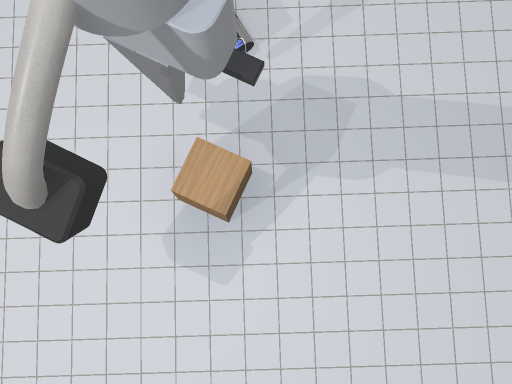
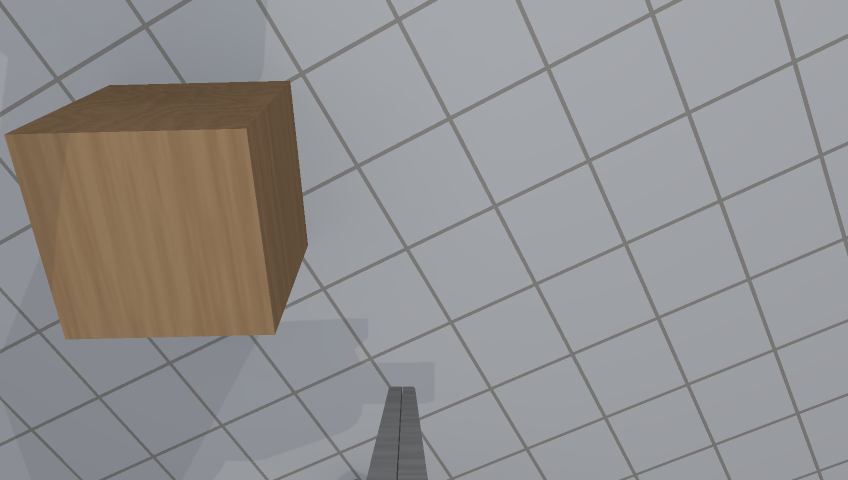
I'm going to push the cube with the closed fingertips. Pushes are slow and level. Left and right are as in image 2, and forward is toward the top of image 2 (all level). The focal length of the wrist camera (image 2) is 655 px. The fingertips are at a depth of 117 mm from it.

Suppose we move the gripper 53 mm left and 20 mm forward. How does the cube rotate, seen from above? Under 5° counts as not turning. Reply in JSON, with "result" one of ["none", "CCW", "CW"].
{"result": "CW"}

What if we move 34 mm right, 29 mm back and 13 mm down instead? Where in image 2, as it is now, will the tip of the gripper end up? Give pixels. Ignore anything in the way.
[564, 464]

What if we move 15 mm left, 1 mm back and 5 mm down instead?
[324, 382]
